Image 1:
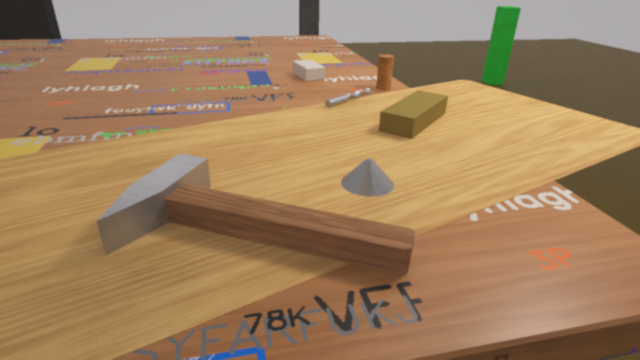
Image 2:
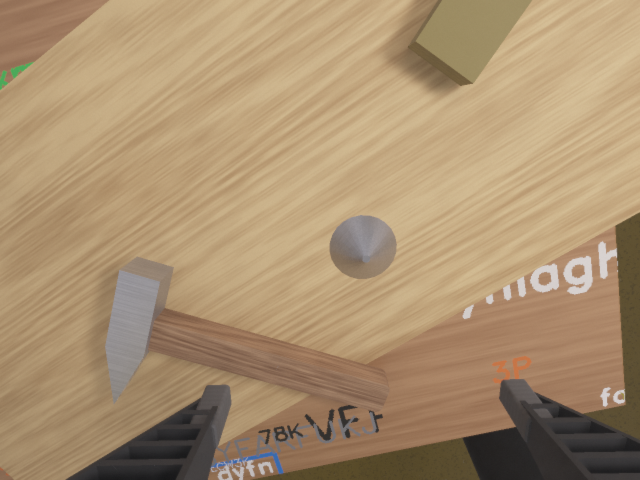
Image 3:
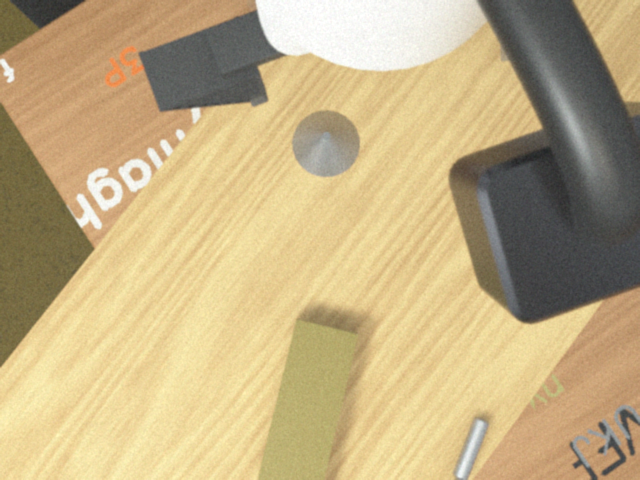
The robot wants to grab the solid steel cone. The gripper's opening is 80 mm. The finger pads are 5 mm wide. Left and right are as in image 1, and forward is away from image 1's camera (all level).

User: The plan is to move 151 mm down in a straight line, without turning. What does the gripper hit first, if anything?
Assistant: The table
